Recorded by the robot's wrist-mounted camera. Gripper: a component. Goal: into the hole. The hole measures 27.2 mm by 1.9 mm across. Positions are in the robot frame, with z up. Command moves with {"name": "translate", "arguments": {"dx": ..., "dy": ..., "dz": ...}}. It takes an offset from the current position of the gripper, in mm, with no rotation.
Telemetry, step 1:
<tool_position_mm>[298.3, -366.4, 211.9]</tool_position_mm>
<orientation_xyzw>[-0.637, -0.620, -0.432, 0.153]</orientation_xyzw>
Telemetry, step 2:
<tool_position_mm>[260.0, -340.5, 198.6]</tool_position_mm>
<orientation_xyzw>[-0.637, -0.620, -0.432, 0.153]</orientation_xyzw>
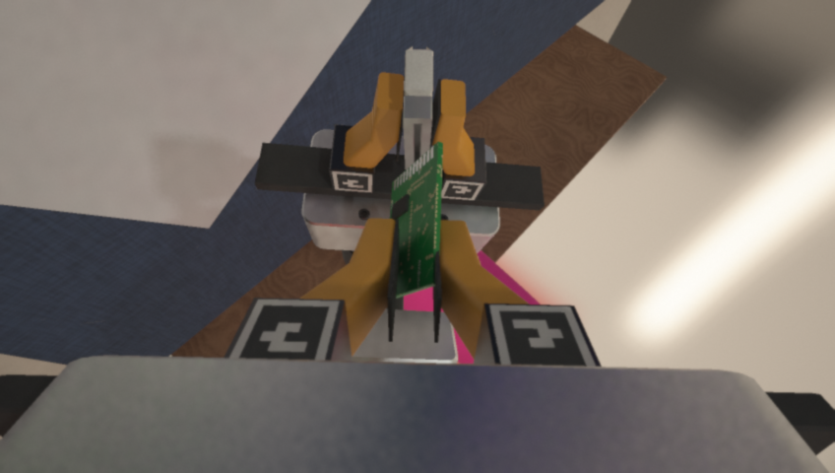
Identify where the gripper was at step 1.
[298.3, -366.4, 211.9]
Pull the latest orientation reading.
[-0.637, -0.620, -0.432, 0.153]
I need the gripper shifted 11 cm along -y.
{"name": "translate", "arguments": {"dx": 0.0, "dy": -110.0, "dz": 0.0}}
